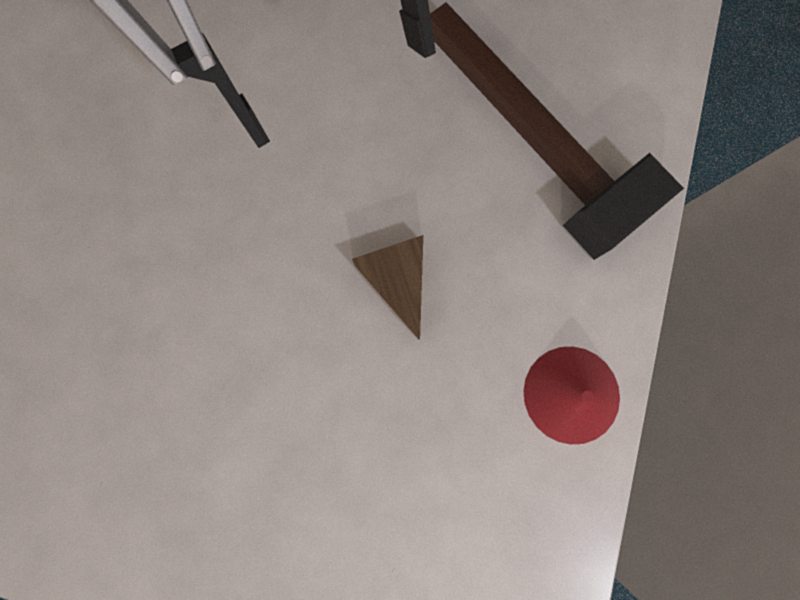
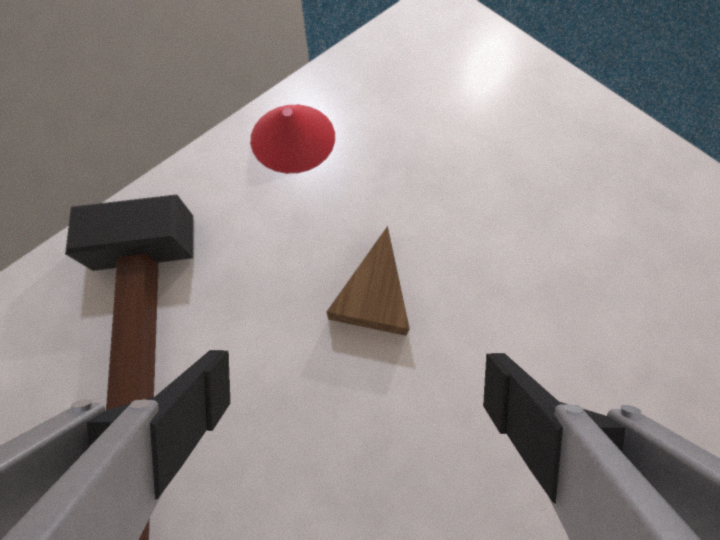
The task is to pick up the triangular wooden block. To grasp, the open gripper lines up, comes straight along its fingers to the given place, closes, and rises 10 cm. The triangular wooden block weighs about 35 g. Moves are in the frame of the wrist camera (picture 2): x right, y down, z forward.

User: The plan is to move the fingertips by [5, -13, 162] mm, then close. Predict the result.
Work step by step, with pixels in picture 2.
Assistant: Open fingertips: [302, 305] and [428, 307]
Their height above the table: 10 mm
Way in: clear.
The fingers overlap it by 21 mm from their tips.
Width at the pads: 60 mm
Once gripped, the pads press on it about 5° from head-on.
Weight: about 35 g
Center of mass: [374, 291]
The pads can hold that.
Answer: It's held firmly, and lifts cleanly.

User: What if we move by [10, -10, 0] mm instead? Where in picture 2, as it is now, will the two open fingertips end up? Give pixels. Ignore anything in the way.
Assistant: [257, 350] and [511, 353]

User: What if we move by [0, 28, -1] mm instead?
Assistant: [229, 452] and [485, 455]

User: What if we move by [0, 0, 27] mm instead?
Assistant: [249, 361] and [466, 363]

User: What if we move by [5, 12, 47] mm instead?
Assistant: [270, 377] and [466, 379]
